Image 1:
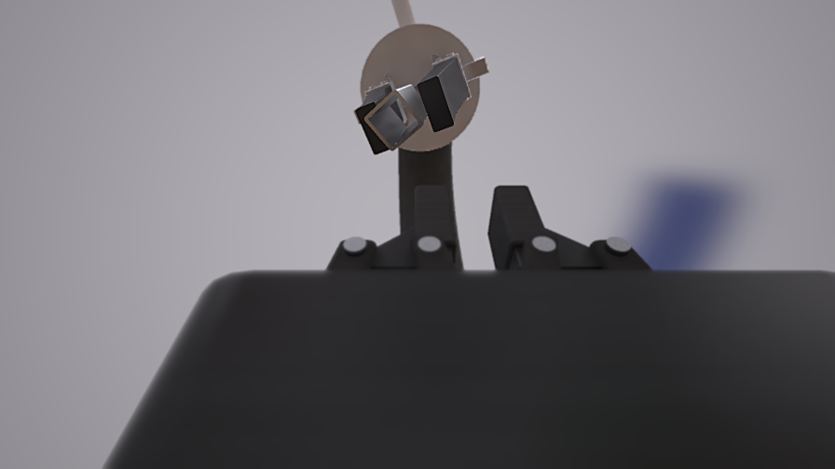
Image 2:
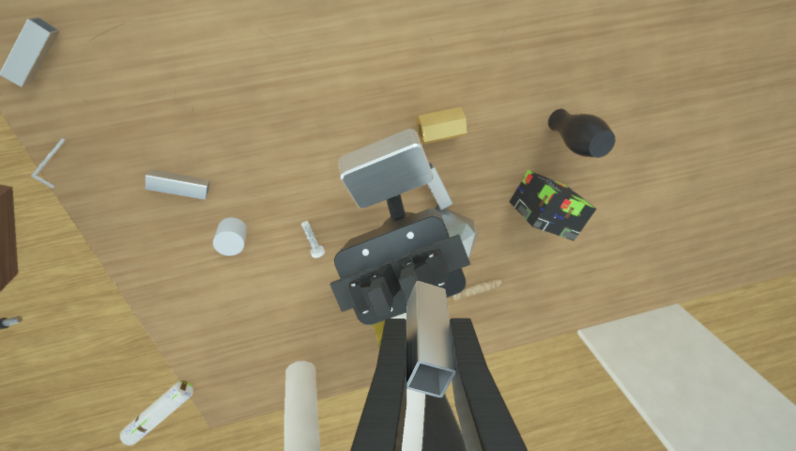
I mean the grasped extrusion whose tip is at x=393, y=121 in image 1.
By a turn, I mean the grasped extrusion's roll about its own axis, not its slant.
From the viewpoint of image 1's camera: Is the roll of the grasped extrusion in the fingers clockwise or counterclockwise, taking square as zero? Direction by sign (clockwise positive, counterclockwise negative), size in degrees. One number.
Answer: -20
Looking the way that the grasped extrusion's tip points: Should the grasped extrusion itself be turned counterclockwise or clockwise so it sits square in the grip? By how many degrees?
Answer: 20° counterclockwise
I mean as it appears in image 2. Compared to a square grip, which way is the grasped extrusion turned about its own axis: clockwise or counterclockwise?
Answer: Clockwise
